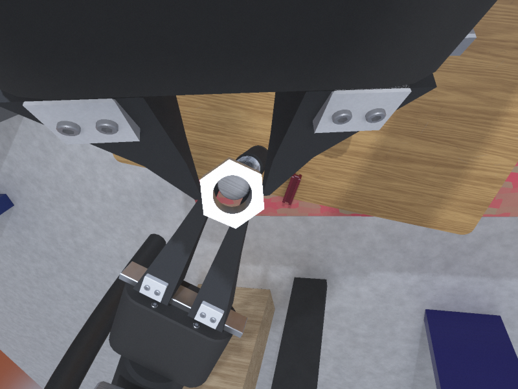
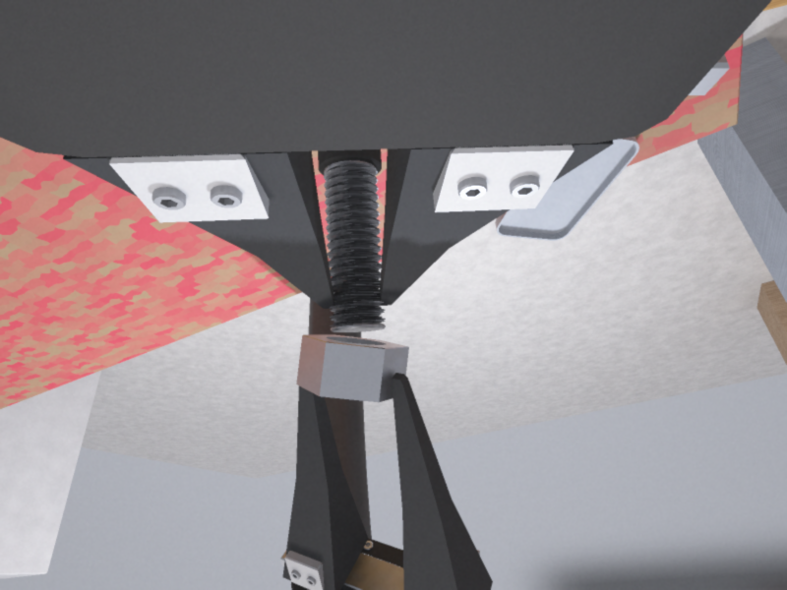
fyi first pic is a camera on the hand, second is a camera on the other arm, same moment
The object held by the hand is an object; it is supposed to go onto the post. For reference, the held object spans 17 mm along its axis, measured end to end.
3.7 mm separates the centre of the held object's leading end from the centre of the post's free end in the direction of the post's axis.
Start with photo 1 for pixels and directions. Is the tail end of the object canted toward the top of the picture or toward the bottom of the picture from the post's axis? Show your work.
Leading end at [232, 189]
10 mm back along its center line: [232, 192]
If it were straight, that would be at [228, 193]
The difference has a component of 0.9 px toward the top of the picture
At about 1.78 px/mm, that's 0.9 / 1.78 = 0.5 mm
Its tail end leans asin(0.5 / 10) = 3° that way, so its leading end points toward the bottom of the picture
Answer: Up
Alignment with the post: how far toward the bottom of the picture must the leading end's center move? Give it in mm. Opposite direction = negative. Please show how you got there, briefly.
Leading end at [232, 189], post at [233, 184]
Gap along the axis ≈ 3.7 mm
Pushed straight on, it lands at [233, 187]
Its miss has a component of 3.4 px toward the bottom of the picture
Scale that way ≈ 1.67 px/mm
Offset = 3.4 / 1.67 = 2.0 mm
Answer: -2.0
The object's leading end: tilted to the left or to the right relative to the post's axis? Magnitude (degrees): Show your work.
Leading end at [232, 189]
10 mm back along its center line: [232, 192]
If it were straight, that would be at [228, 193]
The difference has a component of 3.7 px to the right
At about 1.8 px/mm, that's 3.7 / 1.8 = 2.1 mm
Its tail end leans asin(2.1 / 10) = 12° that way, so its leading end points to the left
Answer: 12 degrees left
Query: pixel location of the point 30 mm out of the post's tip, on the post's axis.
[221, 196]
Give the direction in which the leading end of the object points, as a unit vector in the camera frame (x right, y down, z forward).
[-0.09, -0.19, 0.98]
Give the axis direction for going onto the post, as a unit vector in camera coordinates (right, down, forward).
[0.12, -0.24, 0.96]
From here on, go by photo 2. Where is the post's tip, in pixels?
[358, 330]
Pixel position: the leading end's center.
[356, 340]
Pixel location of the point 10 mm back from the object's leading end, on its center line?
[352, 369]
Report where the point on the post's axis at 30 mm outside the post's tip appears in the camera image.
[362, 418]
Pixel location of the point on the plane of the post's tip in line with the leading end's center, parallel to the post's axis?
[355, 330]
